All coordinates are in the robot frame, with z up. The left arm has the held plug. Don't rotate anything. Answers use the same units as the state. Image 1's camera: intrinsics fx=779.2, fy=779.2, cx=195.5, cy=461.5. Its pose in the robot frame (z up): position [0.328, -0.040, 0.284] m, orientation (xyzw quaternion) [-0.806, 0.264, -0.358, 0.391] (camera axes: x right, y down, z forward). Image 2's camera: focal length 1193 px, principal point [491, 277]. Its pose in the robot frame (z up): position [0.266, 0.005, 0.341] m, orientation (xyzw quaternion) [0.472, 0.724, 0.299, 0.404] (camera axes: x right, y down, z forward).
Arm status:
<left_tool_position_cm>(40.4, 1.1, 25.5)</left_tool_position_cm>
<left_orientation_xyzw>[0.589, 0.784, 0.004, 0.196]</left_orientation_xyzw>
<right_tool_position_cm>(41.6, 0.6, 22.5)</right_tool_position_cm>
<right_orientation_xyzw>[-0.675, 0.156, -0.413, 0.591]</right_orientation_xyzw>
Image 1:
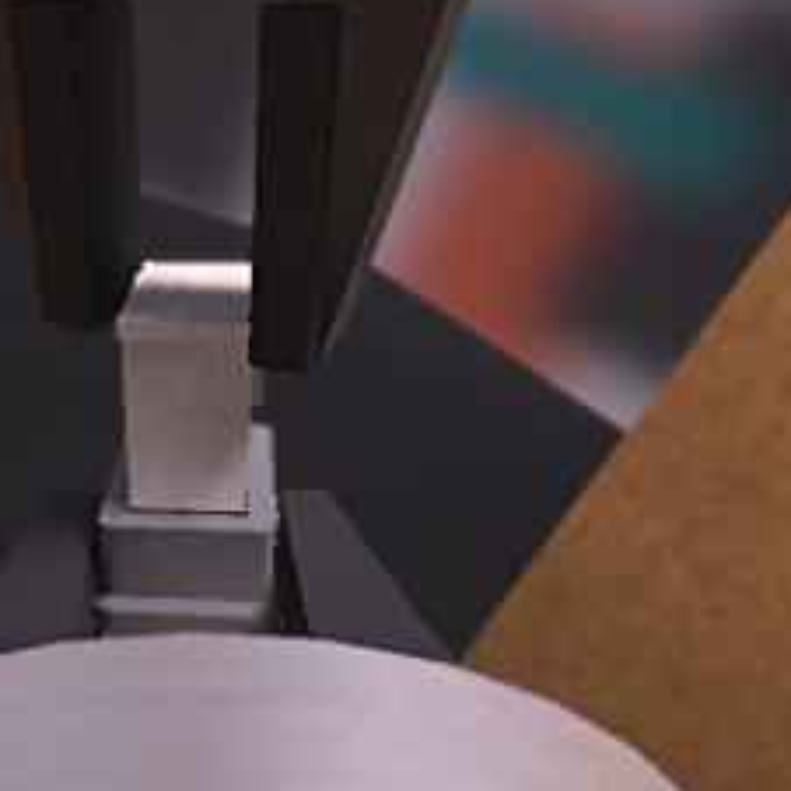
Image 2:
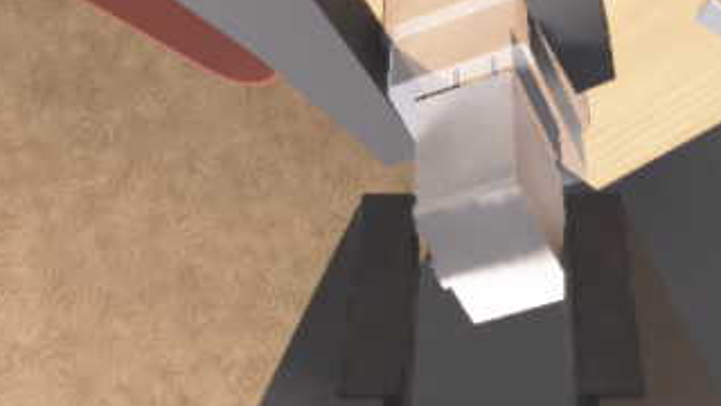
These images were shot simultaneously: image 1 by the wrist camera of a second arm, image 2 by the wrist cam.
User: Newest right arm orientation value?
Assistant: [-0.675, 0.156, -0.413, 0.591]
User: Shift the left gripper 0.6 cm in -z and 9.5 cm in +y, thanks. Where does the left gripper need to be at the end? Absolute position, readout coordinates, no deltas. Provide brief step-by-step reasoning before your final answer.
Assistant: Now at (40.4, 1.1, 25.5)
Move by (0.0, 9.5, -0.6)
x: 40.4 + 0.0 = 40.4
y: 1.1 + 9.5 = 10.6
z: 25.5 - 0.6 = 24.9
So: (40.4, 10.6, 24.9)
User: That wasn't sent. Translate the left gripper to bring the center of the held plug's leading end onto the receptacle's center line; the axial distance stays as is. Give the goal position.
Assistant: (40.4, 1.1, 25.5)
